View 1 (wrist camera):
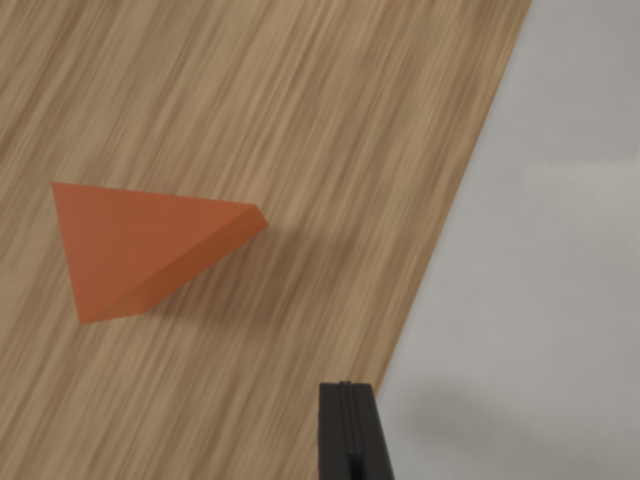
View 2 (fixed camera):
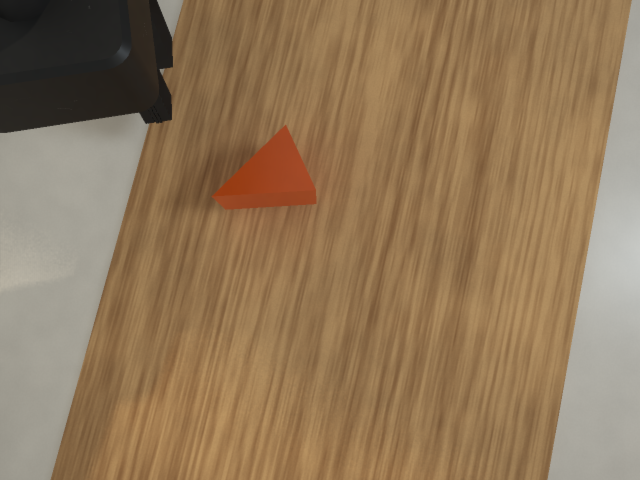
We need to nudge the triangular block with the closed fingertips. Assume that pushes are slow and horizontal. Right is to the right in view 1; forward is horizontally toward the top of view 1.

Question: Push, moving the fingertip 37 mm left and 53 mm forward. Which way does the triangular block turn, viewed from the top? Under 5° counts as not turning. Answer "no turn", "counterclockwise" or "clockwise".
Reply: counterclockwise
